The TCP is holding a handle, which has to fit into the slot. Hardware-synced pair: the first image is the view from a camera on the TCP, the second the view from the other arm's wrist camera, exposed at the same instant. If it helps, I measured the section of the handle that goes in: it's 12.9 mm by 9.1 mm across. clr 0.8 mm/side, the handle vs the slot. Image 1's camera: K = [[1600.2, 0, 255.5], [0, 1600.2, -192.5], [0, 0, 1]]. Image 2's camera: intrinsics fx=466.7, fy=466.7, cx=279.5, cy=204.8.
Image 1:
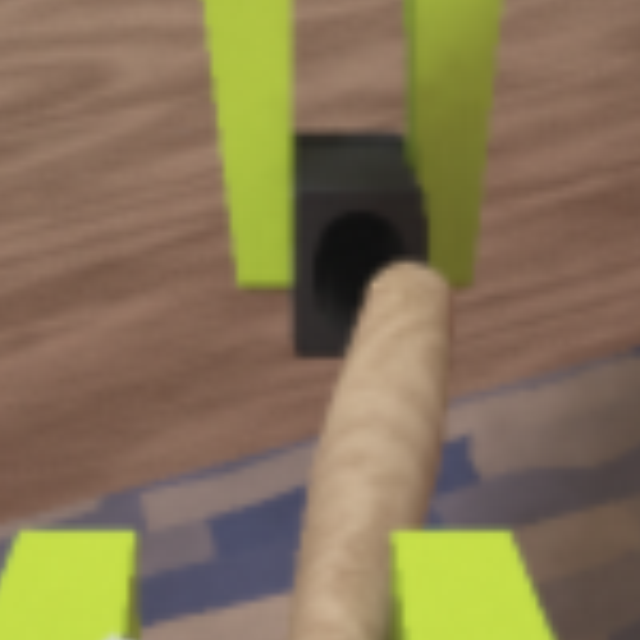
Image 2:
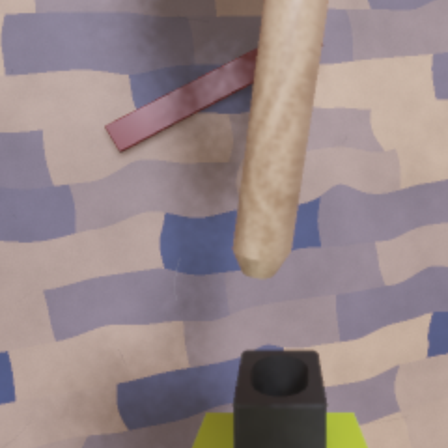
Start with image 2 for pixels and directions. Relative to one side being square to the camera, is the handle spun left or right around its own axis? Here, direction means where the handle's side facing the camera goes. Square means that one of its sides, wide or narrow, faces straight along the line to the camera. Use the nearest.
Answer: left
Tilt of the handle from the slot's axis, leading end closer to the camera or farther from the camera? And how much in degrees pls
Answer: farther, 1 degree
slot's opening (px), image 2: (279, 374)
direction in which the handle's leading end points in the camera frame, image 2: [-0.14, 0.97, 0.18]
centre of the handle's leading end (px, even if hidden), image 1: (406, 317)
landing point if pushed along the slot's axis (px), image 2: (260, 374)
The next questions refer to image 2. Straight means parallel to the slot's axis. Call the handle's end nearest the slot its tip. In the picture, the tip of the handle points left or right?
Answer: left
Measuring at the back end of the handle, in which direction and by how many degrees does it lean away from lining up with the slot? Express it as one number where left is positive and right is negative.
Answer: -8°
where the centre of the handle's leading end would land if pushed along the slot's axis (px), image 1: (391, 273)
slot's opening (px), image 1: (360, 273)
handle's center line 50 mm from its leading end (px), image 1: (371, 484)
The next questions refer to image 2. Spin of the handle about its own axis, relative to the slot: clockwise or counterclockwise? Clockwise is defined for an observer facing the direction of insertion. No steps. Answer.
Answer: clockwise
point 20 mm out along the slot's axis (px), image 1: (372, 318)
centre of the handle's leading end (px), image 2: (259, 271)
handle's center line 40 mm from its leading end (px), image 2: (292, 37)
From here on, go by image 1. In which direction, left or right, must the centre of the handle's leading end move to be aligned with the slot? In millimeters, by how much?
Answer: left, 4 mm
